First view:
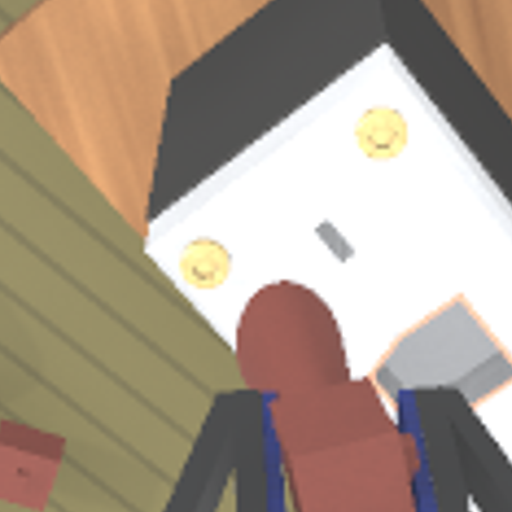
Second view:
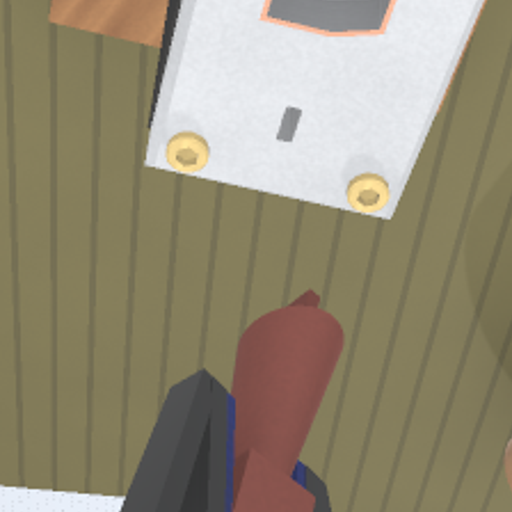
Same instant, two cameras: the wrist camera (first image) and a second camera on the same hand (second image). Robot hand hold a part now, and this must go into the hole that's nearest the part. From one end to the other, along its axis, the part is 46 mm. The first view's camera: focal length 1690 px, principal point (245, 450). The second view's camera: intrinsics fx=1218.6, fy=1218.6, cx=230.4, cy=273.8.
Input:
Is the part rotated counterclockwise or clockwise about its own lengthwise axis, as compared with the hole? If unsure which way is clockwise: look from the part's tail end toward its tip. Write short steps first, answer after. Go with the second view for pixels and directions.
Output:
Across its tip, its midline runs from (295, 298) to (307, 308)
Matched to the hole, that would run from (294, 301) to (308, 306)
So it's rolled about 26° clockwise
=> Clockwise
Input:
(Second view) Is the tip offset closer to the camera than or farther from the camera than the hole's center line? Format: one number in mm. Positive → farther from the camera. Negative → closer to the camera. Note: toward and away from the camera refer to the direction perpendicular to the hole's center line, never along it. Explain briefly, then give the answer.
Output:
The second view: tip at (301, 303), hole at (288, 125)
The first view: tip at (278, 323), hole at (335, 241)
Let g be the gap along the axis, d the offset away from the second view's camera, and s the offset to the right in the second view
s ≈ 1.8 mm
In the second view it looks 22.9 mm out along the axis: 0.56 g + 0.83 d - 0.01 s = 22.9
In the first view it looks 8.3 mm out along the axis: 0.39 g - 0.6 d + 0.7 s = 8.3
Solving: g = 29.7 mm, d = 7.6 mm
=> 7.6
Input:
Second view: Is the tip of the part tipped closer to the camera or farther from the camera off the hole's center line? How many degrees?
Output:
3° farther
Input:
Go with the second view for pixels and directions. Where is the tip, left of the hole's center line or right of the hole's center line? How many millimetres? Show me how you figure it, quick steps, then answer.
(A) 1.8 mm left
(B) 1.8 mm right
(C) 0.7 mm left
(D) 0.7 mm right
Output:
Tip at (301, 303), hole at (288, 125)
Gap along the axis ≈ 29.8 mm
Pushed straight in, it lands at (301, 167)
Its miss has a component of 12.5 px right
Scale that way ≈ 6.87 px/mm
Offset = 12.5 / 6.87 = 1.8 mm
=> B
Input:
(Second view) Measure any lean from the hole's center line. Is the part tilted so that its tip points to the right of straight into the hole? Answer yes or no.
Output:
yes
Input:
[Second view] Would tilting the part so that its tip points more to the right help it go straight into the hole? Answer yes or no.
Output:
no
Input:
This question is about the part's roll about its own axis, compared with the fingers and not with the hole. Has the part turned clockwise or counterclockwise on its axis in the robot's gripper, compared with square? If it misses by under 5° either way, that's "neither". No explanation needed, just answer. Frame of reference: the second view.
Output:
Counterclockwise
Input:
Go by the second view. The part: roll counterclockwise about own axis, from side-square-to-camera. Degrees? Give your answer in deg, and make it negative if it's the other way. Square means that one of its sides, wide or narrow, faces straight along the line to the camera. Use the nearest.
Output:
-31
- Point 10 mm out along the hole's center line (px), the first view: (337, 274)
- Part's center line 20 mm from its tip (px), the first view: (307, 390)
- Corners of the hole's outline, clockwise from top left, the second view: (286, 106), (302, 110), (291, 143), (275, 139)
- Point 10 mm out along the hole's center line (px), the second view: (288, 166)
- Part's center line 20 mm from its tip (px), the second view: (272, 409)
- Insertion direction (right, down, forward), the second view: [0.04, -0.66, 0.75]
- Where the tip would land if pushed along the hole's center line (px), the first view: (278, 220)
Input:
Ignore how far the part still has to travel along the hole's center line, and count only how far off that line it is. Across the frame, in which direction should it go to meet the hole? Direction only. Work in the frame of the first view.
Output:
right
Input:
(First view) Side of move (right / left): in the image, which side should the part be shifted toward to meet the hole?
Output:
Right
